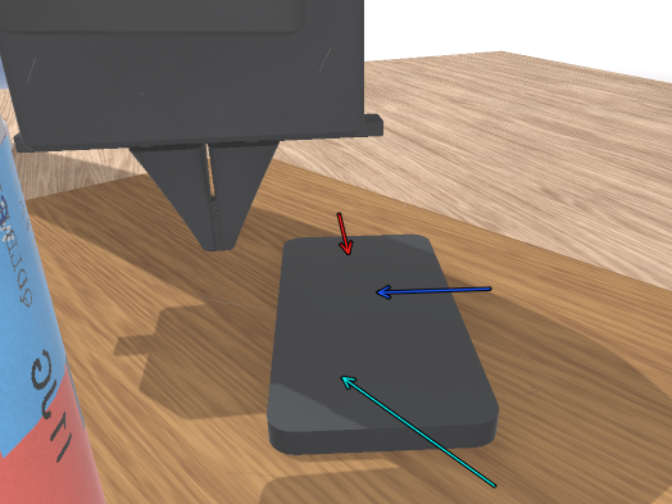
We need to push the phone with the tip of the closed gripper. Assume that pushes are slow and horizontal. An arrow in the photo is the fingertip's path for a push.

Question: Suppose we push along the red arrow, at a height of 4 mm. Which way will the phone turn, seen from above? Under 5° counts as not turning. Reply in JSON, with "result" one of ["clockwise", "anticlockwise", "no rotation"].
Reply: {"result": "no rotation"}
